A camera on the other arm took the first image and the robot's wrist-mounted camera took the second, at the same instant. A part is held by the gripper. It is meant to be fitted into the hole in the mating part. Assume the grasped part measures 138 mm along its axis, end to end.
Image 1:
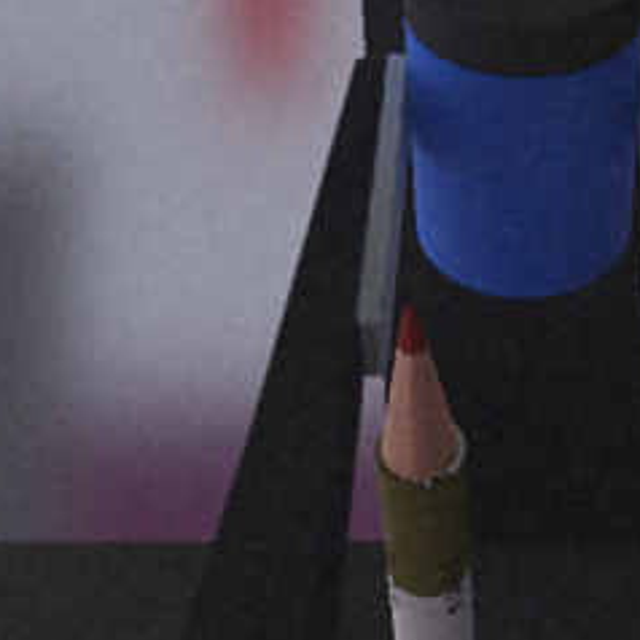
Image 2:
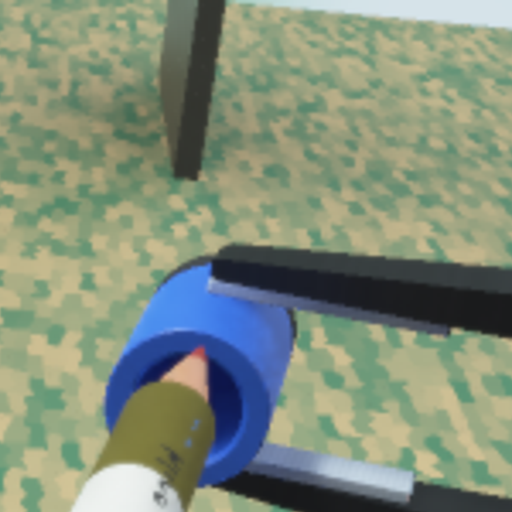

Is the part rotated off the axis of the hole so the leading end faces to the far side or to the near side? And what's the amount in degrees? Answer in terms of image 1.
0°
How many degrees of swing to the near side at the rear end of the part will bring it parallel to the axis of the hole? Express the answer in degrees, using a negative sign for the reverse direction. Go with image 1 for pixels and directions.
0
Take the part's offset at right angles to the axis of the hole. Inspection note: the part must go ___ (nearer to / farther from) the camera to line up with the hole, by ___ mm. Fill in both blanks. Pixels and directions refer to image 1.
Farther from, 1 mm
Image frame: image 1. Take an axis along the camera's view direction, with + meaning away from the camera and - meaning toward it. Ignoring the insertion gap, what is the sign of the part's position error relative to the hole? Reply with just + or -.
-
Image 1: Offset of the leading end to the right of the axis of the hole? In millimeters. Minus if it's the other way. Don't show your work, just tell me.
-16
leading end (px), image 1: [409, 306]
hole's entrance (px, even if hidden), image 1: [523, 223]
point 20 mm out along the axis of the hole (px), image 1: [523, 328]
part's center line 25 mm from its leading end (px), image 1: [418, 425]
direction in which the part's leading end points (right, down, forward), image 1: [0.00, -0.80, -0.60]
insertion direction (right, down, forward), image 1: [0.00, -0.80, -0.59]
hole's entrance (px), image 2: [186, 411]
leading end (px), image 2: [201, 351]
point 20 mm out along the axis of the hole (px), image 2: [166, 458]
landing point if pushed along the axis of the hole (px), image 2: [213, 322]
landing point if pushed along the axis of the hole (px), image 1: [404, 234]
